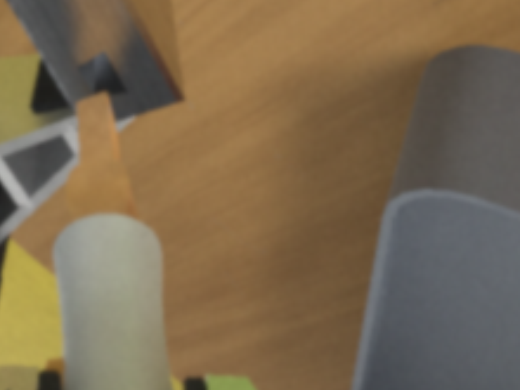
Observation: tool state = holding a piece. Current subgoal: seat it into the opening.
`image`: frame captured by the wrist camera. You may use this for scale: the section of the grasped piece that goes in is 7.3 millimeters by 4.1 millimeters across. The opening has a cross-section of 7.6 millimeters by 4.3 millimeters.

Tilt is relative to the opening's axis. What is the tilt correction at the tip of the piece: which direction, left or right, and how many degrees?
Right, 2.6°
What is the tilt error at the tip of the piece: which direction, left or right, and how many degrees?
Left, 2.6°
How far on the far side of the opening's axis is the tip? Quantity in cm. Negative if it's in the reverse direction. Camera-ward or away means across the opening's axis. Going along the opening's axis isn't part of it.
0.3
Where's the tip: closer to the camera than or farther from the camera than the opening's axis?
Farther
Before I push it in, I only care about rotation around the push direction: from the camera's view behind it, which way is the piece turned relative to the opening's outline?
Clockwise
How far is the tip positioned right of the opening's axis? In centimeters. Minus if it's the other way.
-0.1
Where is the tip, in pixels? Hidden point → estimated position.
[96, 113]
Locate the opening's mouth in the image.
[101, 77]
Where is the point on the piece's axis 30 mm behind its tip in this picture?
[113, 340]
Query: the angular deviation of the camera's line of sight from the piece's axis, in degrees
45.1 degrees
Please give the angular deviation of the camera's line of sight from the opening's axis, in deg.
42.5 degrees
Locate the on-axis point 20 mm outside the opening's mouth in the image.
[104, 205]
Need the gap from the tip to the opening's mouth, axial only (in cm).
0.3 cm
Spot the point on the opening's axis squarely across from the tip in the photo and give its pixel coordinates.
[101, 93]
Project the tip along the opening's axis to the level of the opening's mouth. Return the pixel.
[96, 96]
